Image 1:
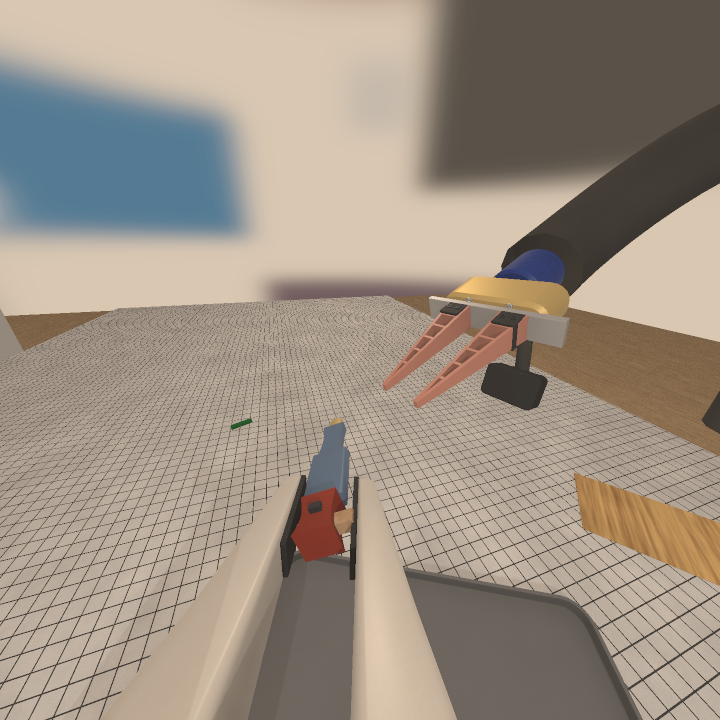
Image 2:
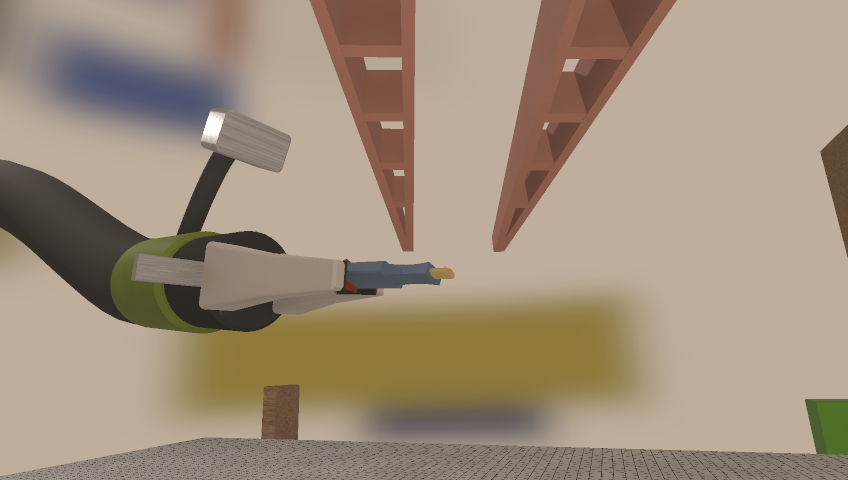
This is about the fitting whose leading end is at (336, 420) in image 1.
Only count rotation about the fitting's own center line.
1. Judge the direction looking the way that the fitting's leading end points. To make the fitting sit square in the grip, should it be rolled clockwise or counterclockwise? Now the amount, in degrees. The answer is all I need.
21° clockwise
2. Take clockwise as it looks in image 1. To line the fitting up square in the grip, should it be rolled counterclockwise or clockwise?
clockwise
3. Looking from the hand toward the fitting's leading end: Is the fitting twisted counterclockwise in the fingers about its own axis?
yes
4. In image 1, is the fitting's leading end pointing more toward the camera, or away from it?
away
